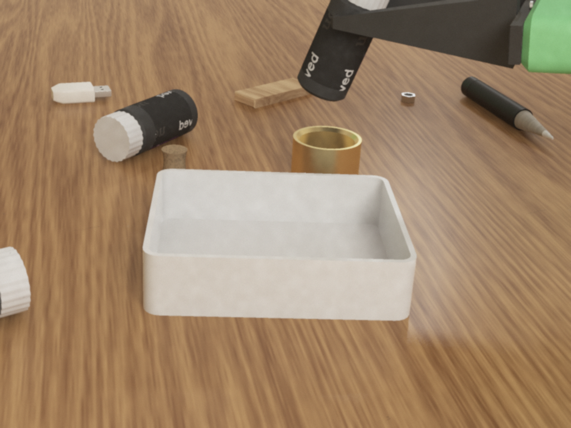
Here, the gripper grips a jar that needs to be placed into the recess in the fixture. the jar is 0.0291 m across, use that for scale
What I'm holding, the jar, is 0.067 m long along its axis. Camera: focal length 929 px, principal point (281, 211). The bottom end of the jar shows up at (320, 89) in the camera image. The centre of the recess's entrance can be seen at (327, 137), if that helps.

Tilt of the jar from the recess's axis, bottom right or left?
left
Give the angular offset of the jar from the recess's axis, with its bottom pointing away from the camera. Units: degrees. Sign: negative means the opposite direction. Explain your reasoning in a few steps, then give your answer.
If it were straight, the jar would be seen about 73° from end-on
It's seen about 69° from end-on
Its tail end leans 73 - 69 = 4° closer to the camera, so its bottom points farther from the camera
Answer: 4
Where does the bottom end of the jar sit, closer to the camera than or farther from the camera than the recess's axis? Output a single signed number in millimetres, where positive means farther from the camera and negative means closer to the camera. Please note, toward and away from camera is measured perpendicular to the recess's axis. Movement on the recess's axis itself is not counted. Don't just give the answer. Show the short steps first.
Bottom at (320, 89), recess at (327, 137)
Gap along the axis ≈ 27.3 mm
Pushed straight in, it lands at (316, 135)
Its miss has a component of 1.0 px farther from the camera
Scale that way ≈ 0.61 px/mm
Offset = 1.0 / 0.61 = 1.6 mm
Answer: 1.6
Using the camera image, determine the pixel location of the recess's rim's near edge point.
(326, 147)
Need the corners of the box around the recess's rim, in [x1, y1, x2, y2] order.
[299, 128, 355, 147]
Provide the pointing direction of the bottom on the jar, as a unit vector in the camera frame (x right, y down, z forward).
[-0.37, 0.80, 0.48]
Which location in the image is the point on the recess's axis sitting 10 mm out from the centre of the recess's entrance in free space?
(328, 120)
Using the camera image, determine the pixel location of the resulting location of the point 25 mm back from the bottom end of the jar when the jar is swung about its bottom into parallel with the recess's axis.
(323, 45)
